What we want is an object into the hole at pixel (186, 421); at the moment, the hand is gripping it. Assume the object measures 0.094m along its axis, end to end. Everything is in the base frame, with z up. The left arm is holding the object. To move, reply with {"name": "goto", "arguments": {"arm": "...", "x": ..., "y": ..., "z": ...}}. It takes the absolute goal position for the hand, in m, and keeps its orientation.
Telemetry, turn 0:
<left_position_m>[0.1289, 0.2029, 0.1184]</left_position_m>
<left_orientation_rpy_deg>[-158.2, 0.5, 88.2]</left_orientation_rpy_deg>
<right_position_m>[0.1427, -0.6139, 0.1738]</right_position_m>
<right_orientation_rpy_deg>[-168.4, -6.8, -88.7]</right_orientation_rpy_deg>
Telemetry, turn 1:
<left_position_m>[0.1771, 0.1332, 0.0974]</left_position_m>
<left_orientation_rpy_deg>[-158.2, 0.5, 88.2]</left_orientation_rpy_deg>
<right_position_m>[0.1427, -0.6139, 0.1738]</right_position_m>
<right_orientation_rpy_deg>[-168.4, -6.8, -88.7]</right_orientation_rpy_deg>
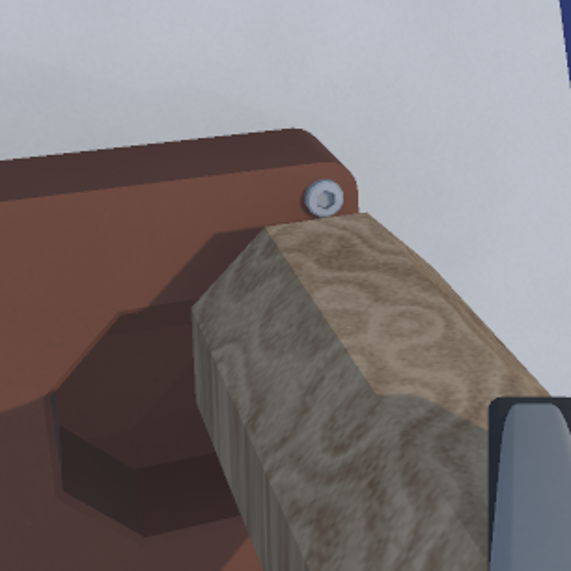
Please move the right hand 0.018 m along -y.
{"name": "goto", "arguments": {"arm": "right", "x": 0.1427, "y": -0.6319, "z": 0.1738}}

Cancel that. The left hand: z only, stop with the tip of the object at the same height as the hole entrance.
{"name": "goto", "arguments": {"arm": "left", "x": 0.1771, "y": 0.1332, "z": 0.0893}}

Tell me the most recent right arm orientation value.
[-168.4, -6.8, -88.7]
